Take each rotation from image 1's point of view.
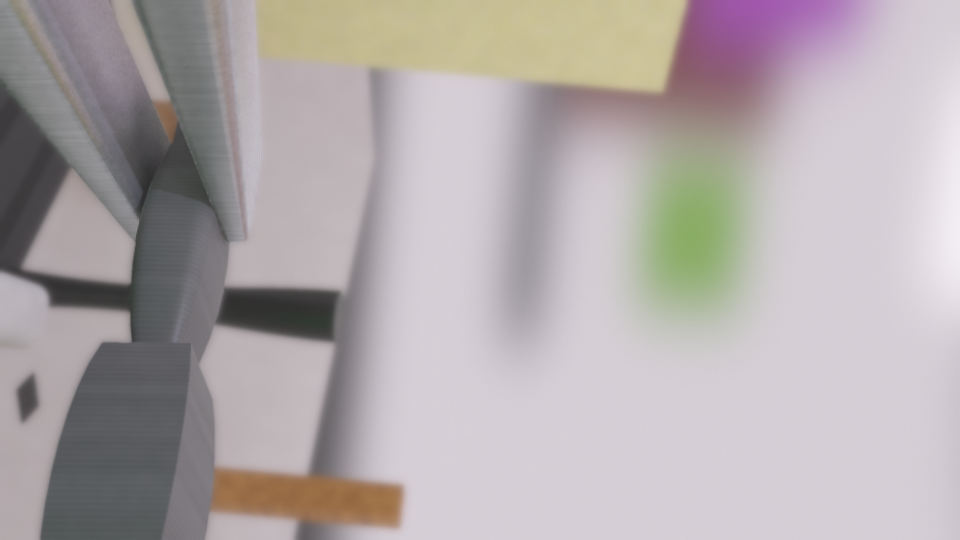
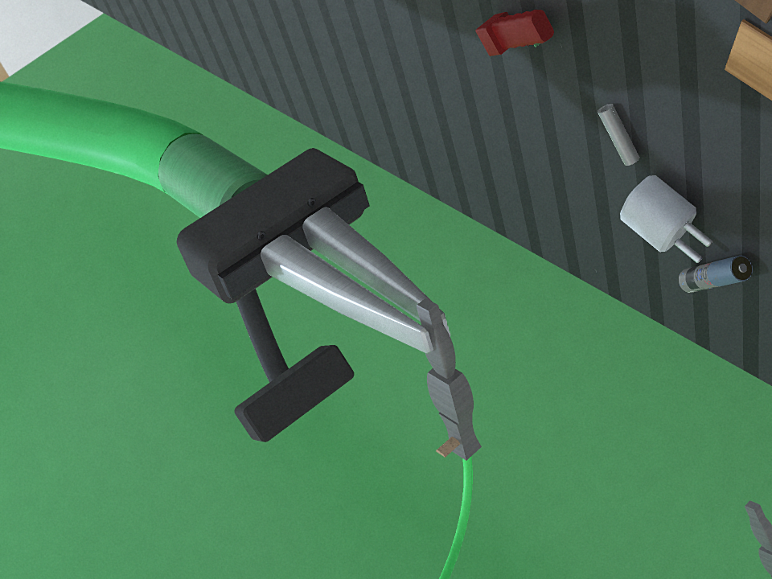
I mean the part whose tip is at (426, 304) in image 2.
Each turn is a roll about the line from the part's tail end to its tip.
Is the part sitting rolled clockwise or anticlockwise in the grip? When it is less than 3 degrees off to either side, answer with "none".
clockwise

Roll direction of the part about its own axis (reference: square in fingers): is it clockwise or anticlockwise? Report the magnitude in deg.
clockwise, 4 degrees
